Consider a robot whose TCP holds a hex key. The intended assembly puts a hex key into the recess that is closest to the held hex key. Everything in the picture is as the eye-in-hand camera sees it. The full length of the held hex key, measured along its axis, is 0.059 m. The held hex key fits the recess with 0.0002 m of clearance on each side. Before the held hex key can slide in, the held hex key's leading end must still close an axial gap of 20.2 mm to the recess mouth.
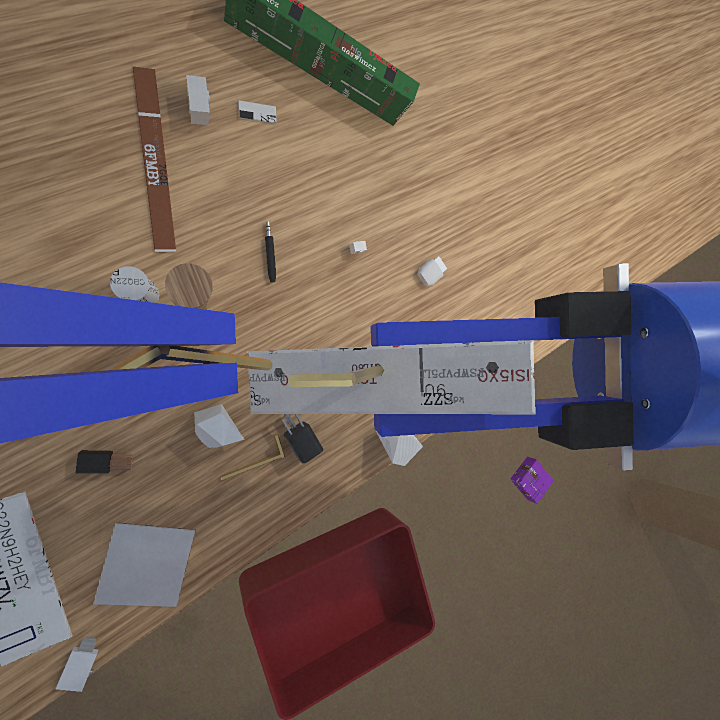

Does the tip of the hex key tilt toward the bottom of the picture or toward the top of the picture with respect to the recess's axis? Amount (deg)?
8 degrees down
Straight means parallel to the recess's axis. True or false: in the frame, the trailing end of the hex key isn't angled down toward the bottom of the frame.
True
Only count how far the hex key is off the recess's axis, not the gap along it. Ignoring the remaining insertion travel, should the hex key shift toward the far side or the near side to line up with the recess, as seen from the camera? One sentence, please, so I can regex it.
It should shift toward the far side.
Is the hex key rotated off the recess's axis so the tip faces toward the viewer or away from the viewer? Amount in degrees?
8 degrees toward
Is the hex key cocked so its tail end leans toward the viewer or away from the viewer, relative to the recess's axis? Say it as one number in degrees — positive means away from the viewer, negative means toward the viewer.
+8
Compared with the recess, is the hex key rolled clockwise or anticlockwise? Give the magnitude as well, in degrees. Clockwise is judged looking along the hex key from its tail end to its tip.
21 degrees anticlockwise
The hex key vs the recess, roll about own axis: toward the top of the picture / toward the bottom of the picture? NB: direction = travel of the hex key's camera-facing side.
up
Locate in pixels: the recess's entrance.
(278,372)
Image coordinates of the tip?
(268,365)
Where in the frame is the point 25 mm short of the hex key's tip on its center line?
(229,360)
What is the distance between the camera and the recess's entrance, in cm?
20.6 cm
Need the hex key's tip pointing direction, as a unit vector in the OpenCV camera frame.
[0.39, 0.09, 0.92]
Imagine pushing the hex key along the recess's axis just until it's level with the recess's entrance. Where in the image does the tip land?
(288,363)
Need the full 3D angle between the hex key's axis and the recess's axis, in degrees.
11
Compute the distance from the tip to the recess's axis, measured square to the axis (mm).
7
